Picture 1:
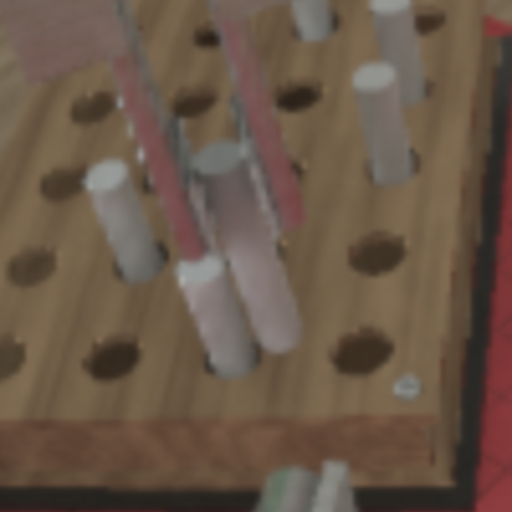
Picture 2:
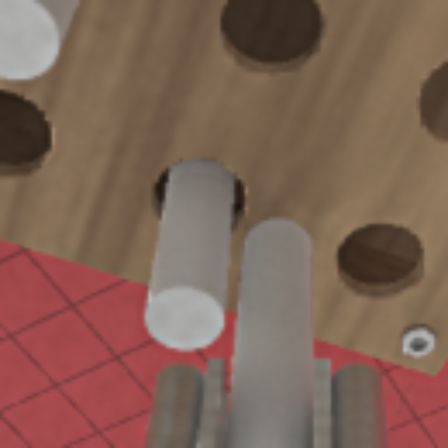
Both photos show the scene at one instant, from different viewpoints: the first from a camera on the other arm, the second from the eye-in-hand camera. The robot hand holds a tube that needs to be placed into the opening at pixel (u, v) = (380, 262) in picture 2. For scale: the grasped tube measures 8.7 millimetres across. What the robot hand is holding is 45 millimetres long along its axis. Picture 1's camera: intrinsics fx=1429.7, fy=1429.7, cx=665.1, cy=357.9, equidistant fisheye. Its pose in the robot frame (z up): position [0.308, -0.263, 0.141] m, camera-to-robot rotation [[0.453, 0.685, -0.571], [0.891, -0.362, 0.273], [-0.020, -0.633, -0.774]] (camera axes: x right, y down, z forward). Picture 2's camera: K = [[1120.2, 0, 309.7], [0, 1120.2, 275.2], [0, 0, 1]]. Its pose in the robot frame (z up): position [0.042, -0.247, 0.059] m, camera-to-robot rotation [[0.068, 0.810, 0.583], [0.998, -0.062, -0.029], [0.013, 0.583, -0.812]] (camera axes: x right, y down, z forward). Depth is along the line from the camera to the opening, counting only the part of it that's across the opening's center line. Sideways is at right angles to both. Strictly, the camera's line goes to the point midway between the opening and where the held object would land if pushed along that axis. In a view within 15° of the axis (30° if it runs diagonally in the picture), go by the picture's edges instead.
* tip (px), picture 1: (281, 336)
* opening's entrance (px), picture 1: (360, 351)
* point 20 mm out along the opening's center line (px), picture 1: (340, 279)
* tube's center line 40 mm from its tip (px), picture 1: (226, 178)
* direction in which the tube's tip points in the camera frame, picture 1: [0.05, 0.66, 0.75]
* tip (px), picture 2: (278, 244)
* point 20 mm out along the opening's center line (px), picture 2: (391, 358)
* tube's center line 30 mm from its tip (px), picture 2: (271, 395)
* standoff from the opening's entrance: 4.4 mm
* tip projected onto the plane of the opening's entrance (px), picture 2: (278, 225)
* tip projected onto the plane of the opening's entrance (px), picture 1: (286, 351)

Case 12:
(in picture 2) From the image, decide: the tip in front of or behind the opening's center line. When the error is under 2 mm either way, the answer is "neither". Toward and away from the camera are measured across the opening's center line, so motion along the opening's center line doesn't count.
in front

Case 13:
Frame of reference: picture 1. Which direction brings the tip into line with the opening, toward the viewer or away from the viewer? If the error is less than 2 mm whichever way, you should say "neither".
toward

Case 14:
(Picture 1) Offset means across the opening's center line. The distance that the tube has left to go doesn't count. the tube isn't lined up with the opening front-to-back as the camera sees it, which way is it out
back, away from the camera

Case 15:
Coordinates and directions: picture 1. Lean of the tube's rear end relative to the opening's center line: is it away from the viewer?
yes
